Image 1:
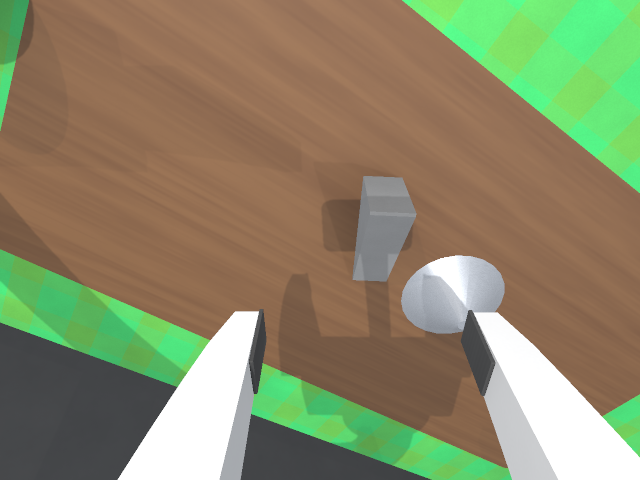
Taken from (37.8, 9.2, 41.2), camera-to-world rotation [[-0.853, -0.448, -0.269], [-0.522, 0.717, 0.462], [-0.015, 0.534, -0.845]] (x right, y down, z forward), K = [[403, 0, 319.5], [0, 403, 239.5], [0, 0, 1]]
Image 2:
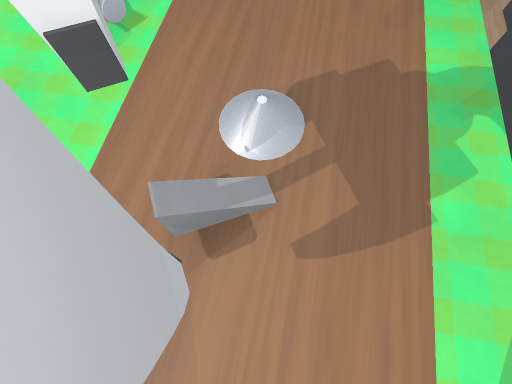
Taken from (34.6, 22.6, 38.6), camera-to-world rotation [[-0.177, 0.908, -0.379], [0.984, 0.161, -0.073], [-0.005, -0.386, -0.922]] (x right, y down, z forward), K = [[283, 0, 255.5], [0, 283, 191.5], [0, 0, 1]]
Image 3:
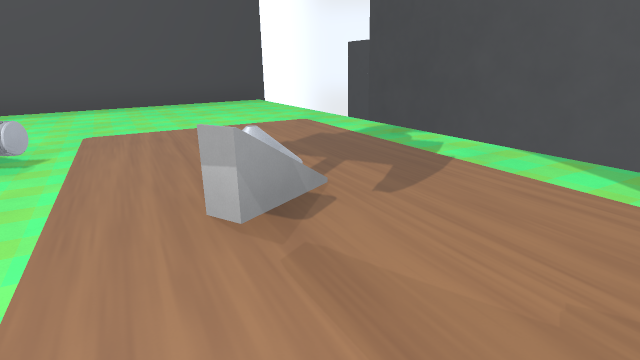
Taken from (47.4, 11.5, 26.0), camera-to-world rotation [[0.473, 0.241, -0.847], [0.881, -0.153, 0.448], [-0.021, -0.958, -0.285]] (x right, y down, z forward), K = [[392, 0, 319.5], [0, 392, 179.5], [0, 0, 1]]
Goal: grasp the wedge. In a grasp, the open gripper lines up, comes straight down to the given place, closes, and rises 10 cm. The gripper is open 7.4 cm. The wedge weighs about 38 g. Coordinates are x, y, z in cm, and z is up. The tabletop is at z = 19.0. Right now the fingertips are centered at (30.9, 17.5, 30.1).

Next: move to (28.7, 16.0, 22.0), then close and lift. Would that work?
Yes

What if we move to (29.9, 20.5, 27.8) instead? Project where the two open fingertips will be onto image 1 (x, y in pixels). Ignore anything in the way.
(261, 336) and (421, 337)

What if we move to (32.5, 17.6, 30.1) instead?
(225, 307) and (430, 308)

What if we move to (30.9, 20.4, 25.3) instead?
(251, 291) and (397, 291)

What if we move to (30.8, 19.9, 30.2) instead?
(238, 362) and (424, 363)

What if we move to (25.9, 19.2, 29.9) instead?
(350, 391) and (523, 392)

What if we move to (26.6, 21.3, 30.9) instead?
(311, 430) and (484, 432)

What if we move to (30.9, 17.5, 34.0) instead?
(248, 416) and (501, 419)

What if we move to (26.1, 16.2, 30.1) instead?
(390, 351) and (582, 352)
